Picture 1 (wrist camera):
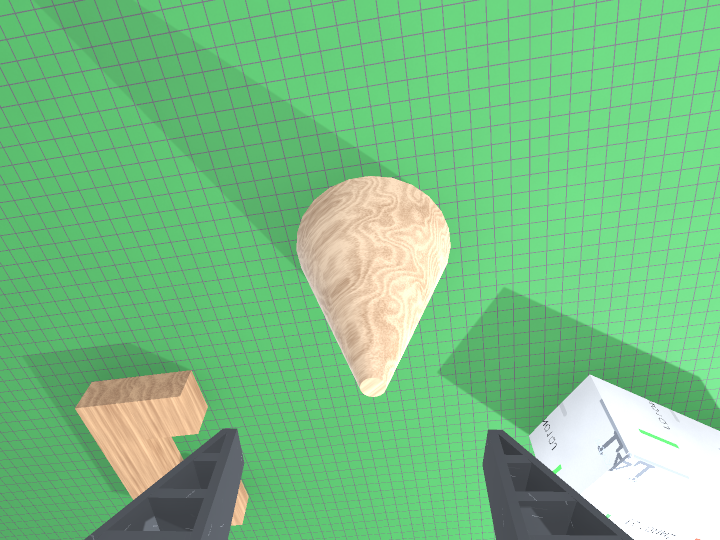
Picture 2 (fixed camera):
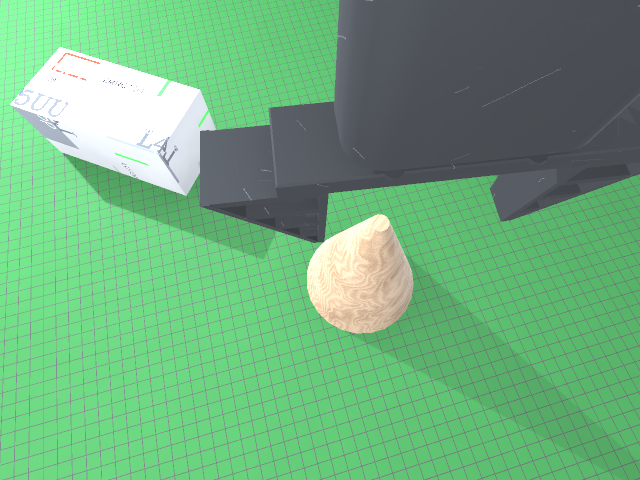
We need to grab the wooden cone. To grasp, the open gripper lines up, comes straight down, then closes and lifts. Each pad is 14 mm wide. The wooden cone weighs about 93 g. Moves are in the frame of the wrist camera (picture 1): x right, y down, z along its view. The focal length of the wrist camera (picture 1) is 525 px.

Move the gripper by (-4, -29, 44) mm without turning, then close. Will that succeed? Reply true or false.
false

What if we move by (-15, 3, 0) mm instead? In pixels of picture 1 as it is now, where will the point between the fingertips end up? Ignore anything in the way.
(305, 460)

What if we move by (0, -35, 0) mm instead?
(362, 315)

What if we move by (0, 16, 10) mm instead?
(362, 490)
